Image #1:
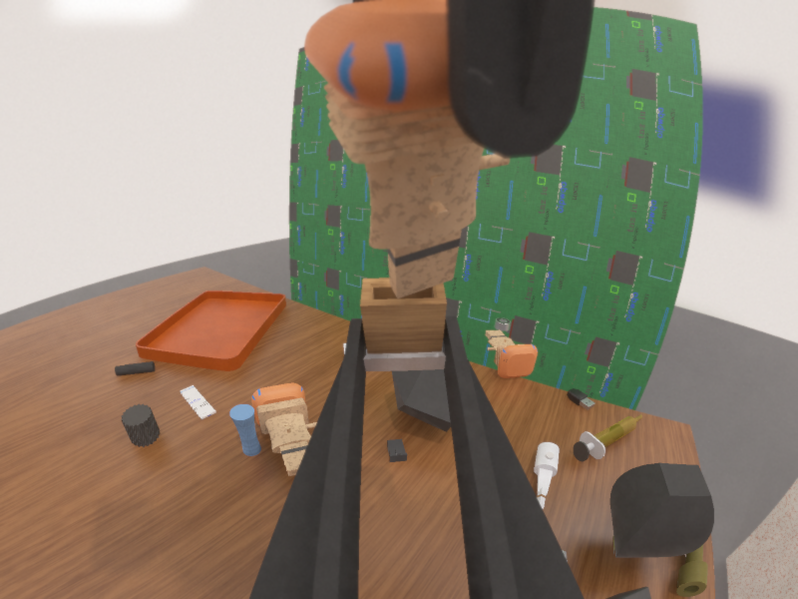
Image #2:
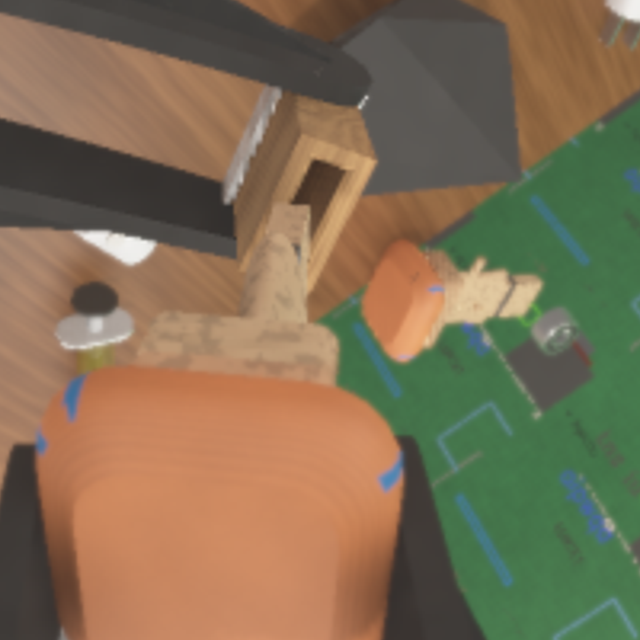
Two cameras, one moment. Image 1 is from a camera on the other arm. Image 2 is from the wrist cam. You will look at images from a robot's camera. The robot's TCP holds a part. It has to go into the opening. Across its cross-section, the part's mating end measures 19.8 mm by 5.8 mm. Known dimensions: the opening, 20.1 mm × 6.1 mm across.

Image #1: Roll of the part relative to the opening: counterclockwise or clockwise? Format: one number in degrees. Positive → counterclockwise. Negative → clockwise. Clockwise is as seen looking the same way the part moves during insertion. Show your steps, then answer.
Across its tip, its midline runs from (394, 292) to (447, 273)
Matched to the opening, that would run from (392, 283) to (450, 282)
So it's rolled about 21° counterclockwise
Final answer: +21
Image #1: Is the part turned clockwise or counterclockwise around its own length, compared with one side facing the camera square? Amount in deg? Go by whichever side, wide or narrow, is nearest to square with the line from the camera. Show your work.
Across its tip, its midline runs from (394, 292) to (447, 273)
Square to the camera, that would run from (392, 281) to (451, 284)
So it's rolled about 27° counterclockwise
Final answer: counterclockwise, 27°
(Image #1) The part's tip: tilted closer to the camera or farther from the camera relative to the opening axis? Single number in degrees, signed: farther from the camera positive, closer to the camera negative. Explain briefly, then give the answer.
If it were straight, the part would be seen about 49° from end-on
It's seen about 38° from end-on
Its tail end leans 49 - 38 = 11° closer to the camera, so its tip points farther from the camera
Final answer: +11
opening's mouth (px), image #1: (403, 290)
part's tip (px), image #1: (421, 282)
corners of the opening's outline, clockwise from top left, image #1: (372, 285), (432, 283), (434, 296), (372, 297)
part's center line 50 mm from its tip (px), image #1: (429, 142)
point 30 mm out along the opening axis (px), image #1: (401, 209)
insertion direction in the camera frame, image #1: [0.01, 0.73, 0.68]
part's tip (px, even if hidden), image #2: (291, 256)
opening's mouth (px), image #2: (306, 216)
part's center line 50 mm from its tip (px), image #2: (246, 431)
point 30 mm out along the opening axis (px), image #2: (324, 318)
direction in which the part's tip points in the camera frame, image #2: [0.17, -0.56, 0.81]
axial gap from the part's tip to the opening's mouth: 3.5 mm
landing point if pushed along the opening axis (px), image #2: (289, 245)
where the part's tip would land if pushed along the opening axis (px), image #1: (421, 290)
